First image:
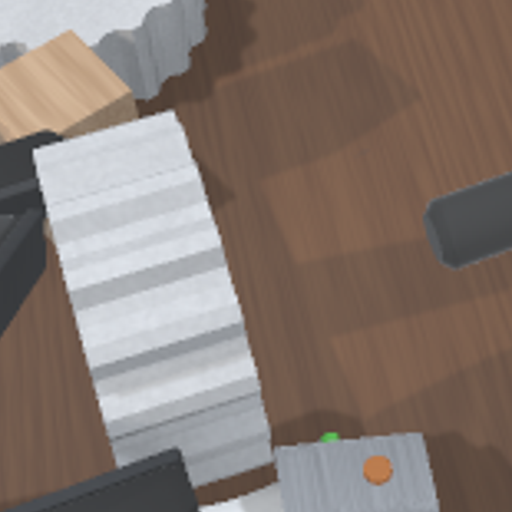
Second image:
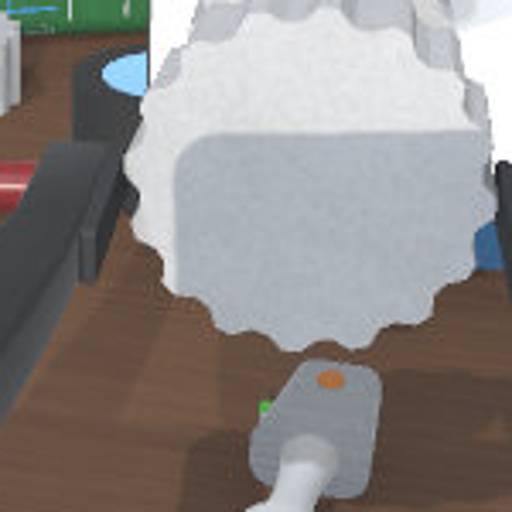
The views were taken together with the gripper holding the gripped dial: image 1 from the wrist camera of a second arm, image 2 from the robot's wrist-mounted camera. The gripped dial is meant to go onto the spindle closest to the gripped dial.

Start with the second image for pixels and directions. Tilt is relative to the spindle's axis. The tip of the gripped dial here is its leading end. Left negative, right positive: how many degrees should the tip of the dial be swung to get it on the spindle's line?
-2°
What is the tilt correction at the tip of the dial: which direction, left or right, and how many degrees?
Left, 2°
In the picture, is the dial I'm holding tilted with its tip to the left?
No
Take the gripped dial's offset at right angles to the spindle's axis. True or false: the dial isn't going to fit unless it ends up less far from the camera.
False
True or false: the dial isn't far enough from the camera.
True
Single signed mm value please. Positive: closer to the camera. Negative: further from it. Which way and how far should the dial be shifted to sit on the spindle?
-4.7
